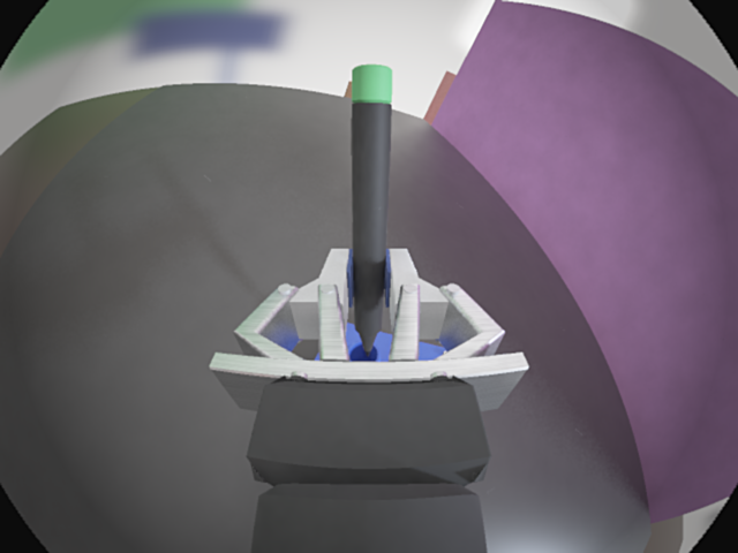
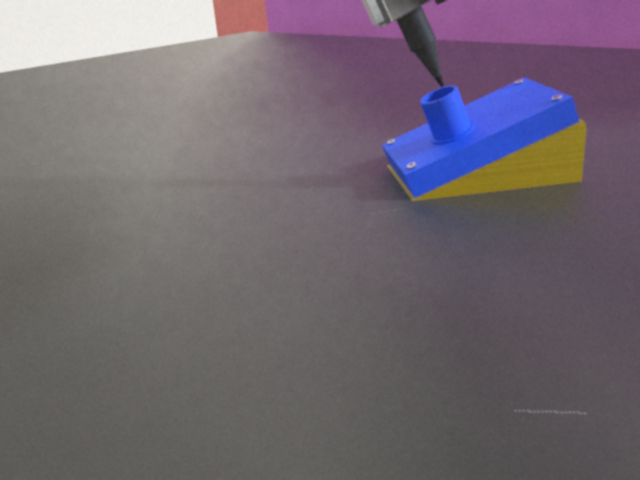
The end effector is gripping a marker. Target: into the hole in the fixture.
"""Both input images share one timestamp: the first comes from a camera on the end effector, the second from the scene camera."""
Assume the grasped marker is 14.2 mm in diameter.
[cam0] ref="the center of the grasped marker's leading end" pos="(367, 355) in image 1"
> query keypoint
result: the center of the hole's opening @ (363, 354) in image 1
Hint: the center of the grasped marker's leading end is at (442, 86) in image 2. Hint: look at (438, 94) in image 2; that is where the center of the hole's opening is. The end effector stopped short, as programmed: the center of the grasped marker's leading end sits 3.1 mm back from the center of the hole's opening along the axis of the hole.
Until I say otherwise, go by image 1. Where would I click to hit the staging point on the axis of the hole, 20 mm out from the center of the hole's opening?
(362, 335)
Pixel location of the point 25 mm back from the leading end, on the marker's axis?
(368, 324)
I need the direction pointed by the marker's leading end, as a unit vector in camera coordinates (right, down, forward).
[-0.01, 0.84, 0.54]
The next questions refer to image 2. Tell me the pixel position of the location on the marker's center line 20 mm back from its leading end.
(426, 51)
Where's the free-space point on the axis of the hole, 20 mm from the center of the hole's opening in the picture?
(425, 58)
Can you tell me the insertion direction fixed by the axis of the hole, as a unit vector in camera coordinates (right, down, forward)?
[0.41, 0.82, 0.40]
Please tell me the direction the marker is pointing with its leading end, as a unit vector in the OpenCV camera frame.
[0.47, 0.86, 0.23]
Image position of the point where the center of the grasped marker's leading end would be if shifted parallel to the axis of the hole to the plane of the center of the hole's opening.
(444, 92)
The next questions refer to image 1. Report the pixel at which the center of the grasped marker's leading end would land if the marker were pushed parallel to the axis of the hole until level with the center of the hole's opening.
(367, 358)
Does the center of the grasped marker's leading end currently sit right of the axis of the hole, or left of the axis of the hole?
right
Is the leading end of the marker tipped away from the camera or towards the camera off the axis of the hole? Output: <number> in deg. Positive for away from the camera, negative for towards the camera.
-11
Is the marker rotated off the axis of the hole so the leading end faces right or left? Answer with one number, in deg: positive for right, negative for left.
-1
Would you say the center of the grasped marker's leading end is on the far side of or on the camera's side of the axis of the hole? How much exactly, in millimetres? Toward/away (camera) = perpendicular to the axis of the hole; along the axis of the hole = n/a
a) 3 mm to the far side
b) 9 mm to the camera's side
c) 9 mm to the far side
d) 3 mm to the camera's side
d
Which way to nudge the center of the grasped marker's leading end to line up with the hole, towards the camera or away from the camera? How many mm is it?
3 mm away
